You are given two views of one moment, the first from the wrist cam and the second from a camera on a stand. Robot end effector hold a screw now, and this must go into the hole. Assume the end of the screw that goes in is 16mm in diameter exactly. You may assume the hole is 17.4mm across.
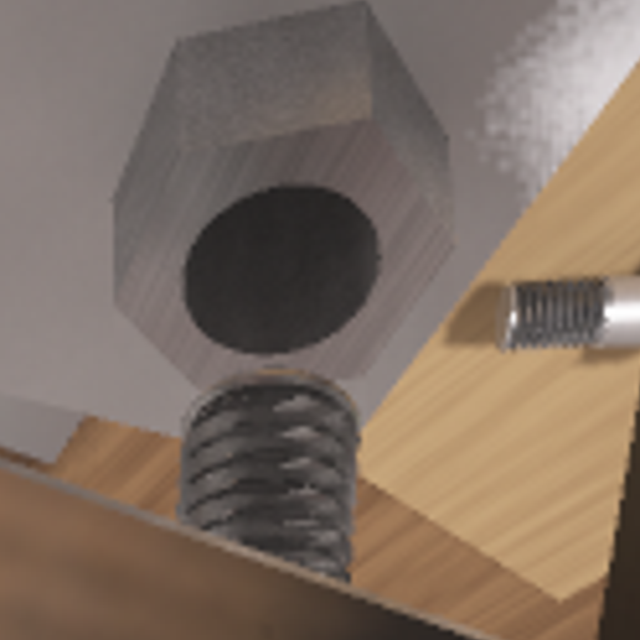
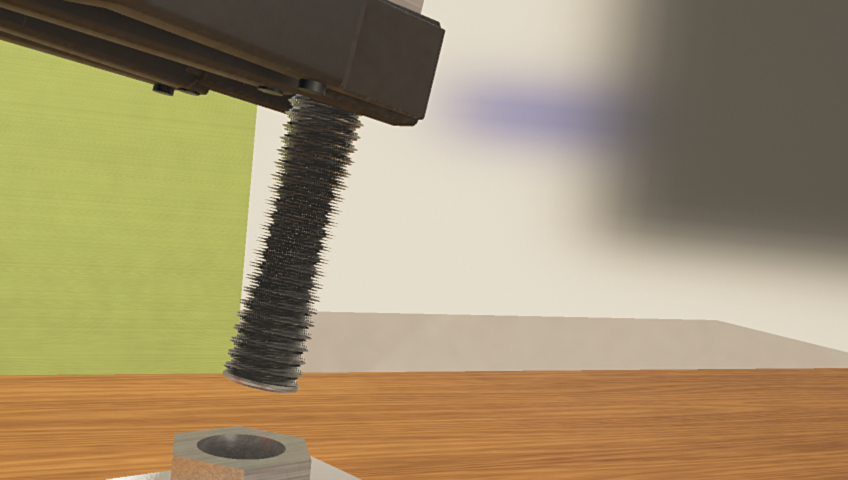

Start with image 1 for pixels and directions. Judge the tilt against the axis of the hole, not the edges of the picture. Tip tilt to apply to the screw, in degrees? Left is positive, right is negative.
+6°
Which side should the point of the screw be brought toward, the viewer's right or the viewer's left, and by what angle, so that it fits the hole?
The viewer's left, 6°
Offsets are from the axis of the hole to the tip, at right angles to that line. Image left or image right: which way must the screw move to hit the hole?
Image right
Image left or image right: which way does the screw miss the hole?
Image left
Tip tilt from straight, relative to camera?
8° toward the camera.
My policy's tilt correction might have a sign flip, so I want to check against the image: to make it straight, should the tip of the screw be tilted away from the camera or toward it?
The tip should be tilted away from the camera.
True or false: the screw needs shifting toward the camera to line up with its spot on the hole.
True
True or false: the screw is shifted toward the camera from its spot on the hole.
False
